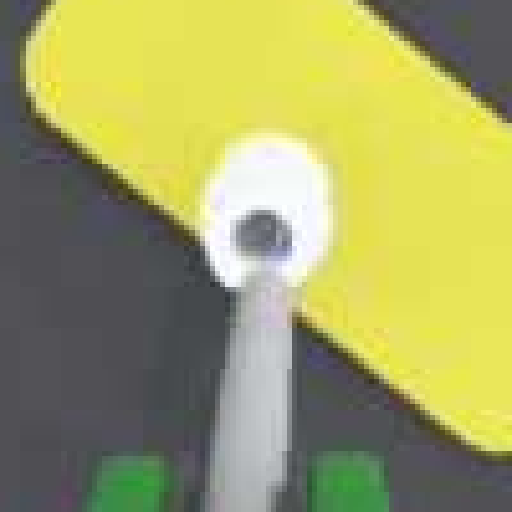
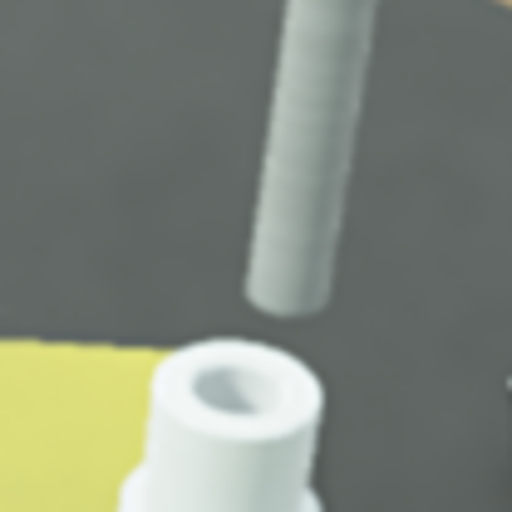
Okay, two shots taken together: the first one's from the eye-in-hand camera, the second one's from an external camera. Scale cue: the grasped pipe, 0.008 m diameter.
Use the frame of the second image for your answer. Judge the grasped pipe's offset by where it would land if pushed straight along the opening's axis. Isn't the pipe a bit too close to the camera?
No
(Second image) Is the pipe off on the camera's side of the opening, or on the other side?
the other side
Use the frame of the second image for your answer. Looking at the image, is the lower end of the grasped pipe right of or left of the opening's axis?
Right
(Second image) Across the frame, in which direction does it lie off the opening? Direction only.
right
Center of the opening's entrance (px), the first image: (261, 241)
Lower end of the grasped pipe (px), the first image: (265, 294)
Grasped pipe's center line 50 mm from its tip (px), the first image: (254, 400)
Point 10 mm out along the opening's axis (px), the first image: (259, 255)
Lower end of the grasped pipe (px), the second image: (287, 294)
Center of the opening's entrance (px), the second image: (238, 387)
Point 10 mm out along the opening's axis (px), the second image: (249, 306)
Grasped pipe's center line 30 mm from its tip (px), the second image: (328, 28)
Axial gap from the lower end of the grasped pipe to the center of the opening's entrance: 9.0 mm
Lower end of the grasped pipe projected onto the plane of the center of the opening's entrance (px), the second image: (276, 366)
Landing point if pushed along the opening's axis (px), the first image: (266, 280)
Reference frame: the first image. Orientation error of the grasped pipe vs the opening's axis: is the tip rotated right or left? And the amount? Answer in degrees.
0°
